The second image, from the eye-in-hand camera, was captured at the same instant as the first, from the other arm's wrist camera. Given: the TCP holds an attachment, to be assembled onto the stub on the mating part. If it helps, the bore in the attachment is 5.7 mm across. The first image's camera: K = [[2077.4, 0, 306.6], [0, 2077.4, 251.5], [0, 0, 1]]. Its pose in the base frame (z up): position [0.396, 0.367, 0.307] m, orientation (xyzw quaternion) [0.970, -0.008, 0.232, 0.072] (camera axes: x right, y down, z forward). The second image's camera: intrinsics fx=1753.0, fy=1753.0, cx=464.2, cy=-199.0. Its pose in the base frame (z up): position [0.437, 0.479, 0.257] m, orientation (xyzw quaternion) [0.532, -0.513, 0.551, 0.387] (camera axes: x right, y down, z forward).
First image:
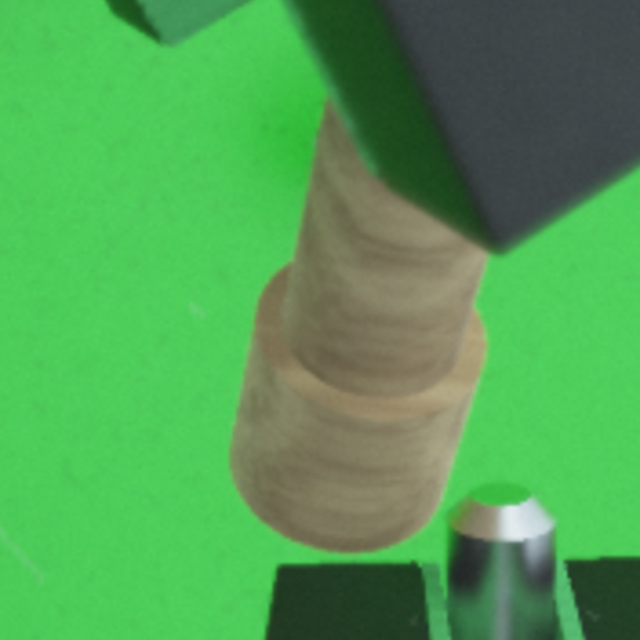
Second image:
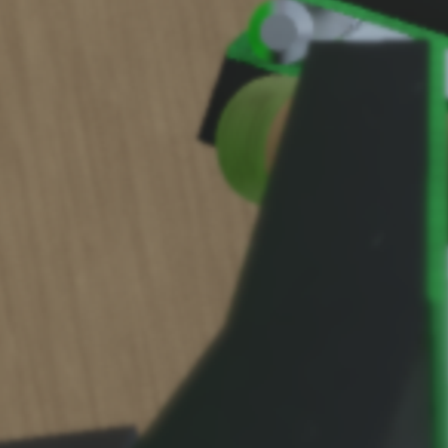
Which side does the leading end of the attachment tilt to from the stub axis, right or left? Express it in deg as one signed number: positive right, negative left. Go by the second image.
-30.0
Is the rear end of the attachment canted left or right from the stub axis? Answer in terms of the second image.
Right
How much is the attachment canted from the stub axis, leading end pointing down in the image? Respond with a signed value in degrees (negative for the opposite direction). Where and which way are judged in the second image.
0.1
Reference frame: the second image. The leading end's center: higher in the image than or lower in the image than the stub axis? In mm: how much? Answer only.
Lower, 8.2 mm
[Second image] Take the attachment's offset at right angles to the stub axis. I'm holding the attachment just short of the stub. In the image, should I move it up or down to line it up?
up
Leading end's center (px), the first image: (336, 469)
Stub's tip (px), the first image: (501, 494)
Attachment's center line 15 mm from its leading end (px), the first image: (394, 237)
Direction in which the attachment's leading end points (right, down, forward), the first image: [-0.15, 0.70, 0.70]
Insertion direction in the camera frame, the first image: [0.02, 0.96, 0.28]
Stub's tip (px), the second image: (278, 31)
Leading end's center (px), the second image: (274, 140)
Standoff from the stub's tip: 2.5 mm
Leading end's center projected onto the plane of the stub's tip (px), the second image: (277, 137)
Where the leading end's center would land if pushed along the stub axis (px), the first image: (337, 519)
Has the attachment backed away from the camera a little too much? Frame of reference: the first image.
No
